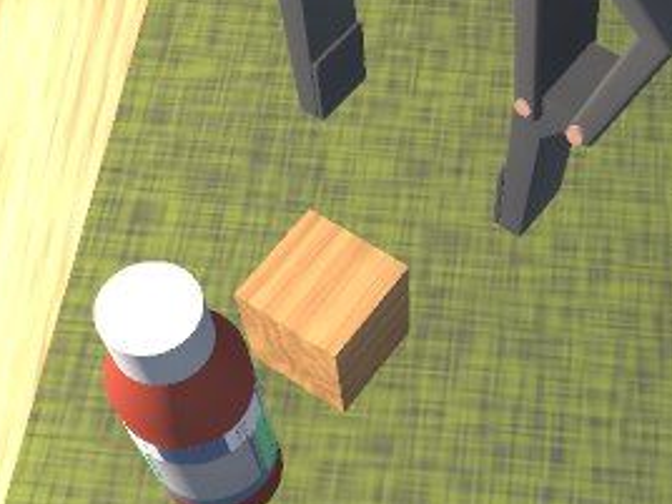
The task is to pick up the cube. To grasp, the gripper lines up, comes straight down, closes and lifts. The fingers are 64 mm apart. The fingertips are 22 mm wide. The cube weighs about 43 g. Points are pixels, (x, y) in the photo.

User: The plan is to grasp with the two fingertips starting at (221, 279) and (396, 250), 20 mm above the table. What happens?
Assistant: It slips out as the fingers close.
